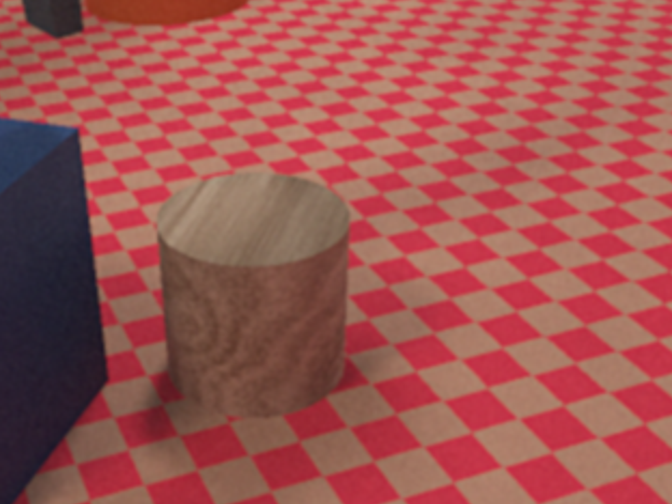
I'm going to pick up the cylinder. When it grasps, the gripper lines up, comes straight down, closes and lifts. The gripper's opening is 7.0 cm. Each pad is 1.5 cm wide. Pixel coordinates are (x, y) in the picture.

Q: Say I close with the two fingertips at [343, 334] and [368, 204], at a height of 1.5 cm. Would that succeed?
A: No
